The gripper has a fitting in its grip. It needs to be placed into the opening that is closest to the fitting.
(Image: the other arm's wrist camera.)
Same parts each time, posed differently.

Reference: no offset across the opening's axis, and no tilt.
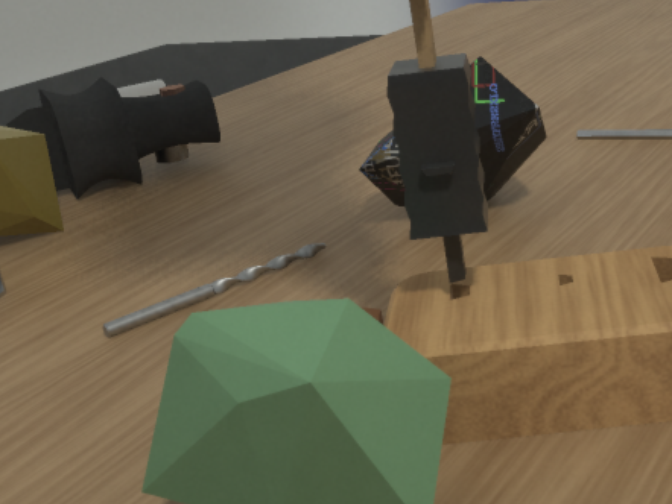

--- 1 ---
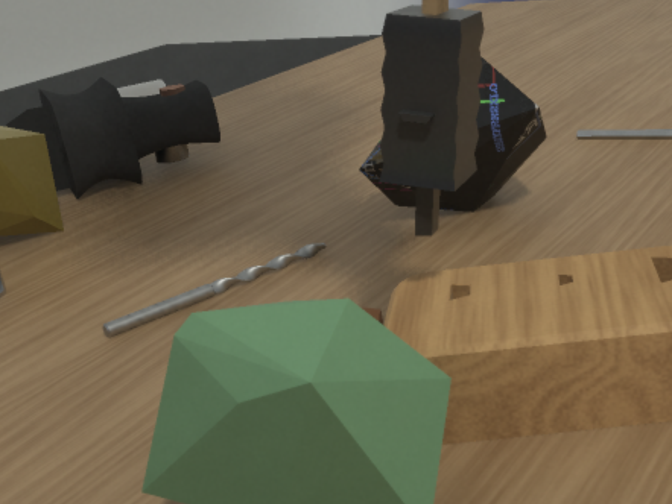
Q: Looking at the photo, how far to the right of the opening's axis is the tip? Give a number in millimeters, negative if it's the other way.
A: -5

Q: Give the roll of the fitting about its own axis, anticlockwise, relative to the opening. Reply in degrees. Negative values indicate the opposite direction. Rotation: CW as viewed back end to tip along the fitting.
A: -14
